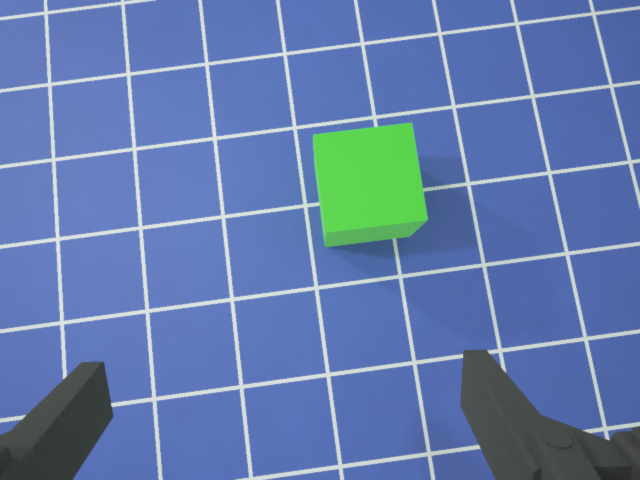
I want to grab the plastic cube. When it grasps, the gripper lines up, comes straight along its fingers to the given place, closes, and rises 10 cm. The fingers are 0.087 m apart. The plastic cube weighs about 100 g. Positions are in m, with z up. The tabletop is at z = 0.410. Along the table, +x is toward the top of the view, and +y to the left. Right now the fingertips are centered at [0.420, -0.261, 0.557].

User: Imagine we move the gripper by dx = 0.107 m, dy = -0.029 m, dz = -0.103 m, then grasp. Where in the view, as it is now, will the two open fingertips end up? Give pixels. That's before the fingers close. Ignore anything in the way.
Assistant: [275, 131] and [452, 125]

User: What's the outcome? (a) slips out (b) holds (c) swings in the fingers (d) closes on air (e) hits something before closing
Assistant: b

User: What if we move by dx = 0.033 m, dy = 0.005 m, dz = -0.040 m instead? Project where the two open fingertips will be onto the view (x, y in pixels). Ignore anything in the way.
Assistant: [153, 270] and [410, 261]

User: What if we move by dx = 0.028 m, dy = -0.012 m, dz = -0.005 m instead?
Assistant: [170, 279] and [498, 268]

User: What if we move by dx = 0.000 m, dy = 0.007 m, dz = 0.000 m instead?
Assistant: [79, 390] and [431, 379]

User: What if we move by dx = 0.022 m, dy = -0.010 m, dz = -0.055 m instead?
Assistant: [206, 303] and [443, 295]

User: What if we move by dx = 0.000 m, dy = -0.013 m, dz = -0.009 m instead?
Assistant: [174, 384] and [501, 374]
